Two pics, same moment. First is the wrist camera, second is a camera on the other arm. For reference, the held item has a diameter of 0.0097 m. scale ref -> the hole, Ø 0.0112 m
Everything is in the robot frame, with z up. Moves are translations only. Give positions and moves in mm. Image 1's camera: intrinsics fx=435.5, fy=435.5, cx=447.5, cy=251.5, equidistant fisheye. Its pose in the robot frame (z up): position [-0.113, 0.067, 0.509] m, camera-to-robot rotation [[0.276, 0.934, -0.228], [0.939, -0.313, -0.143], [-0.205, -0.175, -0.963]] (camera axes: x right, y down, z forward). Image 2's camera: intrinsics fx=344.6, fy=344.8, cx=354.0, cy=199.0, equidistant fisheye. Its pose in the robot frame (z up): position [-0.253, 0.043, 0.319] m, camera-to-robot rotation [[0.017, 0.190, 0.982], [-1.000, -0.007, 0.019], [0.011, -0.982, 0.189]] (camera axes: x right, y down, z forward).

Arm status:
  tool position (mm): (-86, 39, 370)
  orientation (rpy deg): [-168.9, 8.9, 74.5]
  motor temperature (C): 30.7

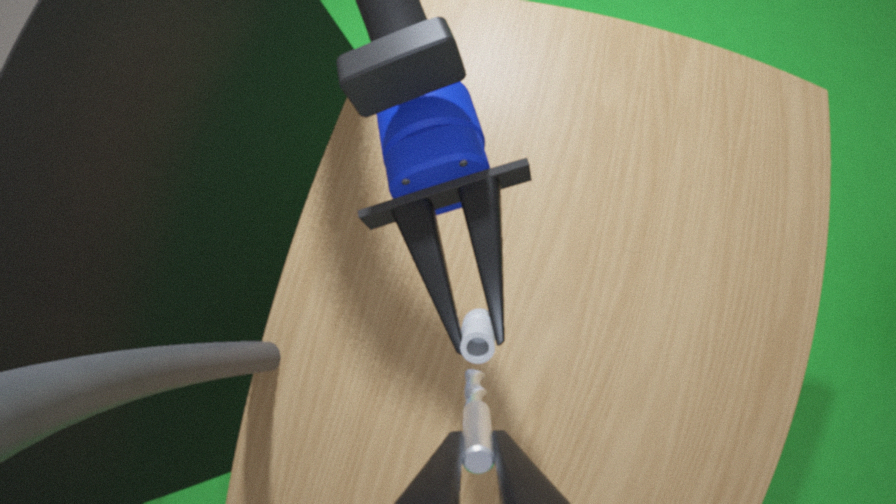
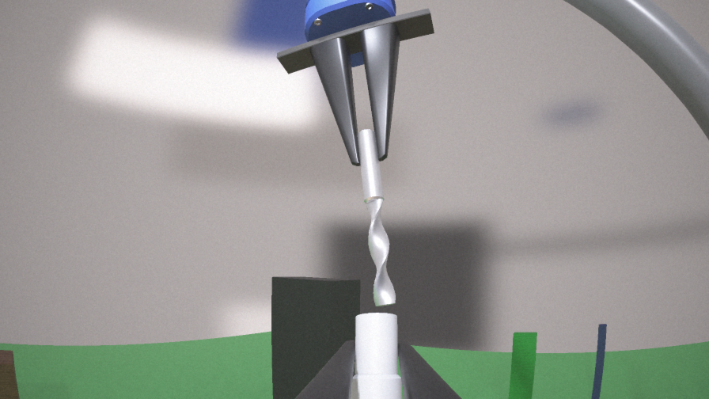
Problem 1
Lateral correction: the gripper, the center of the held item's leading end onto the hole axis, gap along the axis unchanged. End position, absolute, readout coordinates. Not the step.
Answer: (-95, 43, 373)
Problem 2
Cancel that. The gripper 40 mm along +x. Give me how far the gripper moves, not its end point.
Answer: (40, 0, 0)
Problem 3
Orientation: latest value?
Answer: [-168.9, 8.9, 74.5]
